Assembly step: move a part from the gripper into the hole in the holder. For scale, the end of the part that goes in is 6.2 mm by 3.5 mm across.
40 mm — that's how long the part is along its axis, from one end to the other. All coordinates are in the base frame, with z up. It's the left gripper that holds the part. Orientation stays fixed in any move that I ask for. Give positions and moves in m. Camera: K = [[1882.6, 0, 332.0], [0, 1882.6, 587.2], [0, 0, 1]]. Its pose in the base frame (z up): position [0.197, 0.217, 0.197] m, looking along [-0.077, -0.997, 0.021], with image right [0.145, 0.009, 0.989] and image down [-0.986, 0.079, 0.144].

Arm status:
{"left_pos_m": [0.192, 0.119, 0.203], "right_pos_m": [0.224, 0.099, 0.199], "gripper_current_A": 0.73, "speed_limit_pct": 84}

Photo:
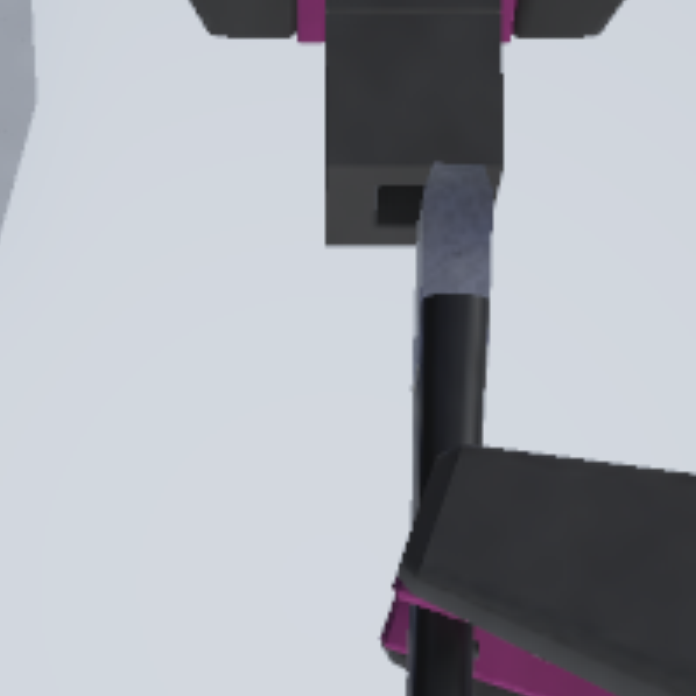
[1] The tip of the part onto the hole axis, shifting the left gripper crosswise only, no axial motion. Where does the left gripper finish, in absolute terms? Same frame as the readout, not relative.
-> [0.190, 0.111, 0.201]
